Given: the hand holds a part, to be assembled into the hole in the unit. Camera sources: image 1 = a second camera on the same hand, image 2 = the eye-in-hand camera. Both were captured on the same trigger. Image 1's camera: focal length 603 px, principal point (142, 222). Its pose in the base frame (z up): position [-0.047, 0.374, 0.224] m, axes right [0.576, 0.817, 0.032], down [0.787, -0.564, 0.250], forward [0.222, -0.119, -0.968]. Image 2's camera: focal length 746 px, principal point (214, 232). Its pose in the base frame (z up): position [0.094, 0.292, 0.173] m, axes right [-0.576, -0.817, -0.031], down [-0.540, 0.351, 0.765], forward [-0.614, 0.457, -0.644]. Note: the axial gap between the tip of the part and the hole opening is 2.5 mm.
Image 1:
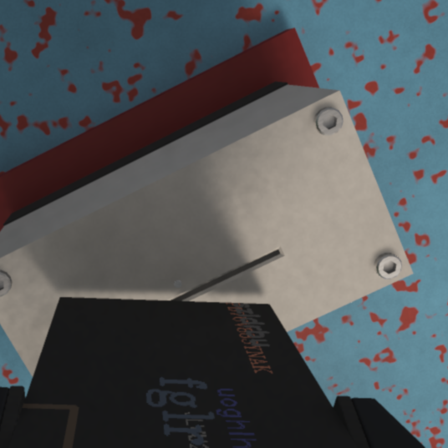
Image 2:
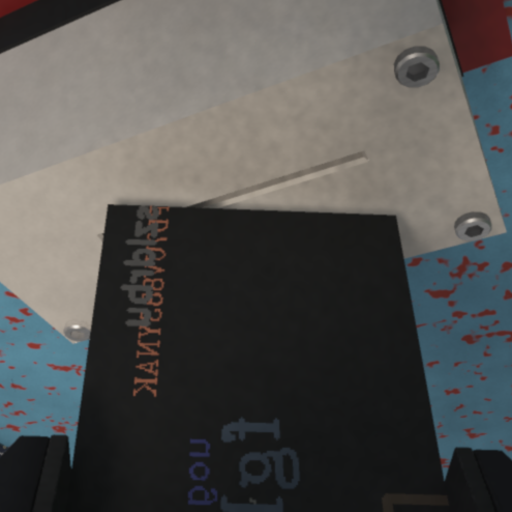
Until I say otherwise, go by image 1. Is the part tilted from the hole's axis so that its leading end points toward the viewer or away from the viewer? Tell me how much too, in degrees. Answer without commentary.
Away, 1.4°
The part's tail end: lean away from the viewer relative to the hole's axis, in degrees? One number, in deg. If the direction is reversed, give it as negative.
-1.4
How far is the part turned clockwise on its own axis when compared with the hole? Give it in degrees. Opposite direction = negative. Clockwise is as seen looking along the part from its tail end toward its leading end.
28.8
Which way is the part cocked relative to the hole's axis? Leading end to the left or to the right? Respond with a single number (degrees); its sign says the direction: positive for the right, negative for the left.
0.7
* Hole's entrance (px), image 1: (184, 297)
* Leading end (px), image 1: (165, 301)
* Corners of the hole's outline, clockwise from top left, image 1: (93, 337), (275, 251), (278, 256), (96, 342)
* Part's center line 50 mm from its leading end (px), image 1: (179, 402)
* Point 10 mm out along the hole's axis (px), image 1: (188, 312)
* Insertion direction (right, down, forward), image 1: [-0.03, -0.25, 0.97]
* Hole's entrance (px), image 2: (224, 200)
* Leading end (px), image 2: (252, 210)
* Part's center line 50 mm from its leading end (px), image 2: (258, 472)
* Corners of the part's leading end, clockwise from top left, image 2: (115, 203), (388, 214), (387, 217), (115, 206)
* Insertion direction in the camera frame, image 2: [0.03, -0.76, 0.64]
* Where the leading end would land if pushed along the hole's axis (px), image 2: (252, 200)
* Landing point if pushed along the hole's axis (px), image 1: (164, 298)
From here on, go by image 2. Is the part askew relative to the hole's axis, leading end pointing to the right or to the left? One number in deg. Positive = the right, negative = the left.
-1.0
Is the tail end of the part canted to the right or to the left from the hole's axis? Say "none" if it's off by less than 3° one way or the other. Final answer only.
none
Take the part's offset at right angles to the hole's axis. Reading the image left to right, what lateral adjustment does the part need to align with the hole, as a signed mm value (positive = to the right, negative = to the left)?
-5.4 mm
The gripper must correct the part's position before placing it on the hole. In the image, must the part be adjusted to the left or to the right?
To the left
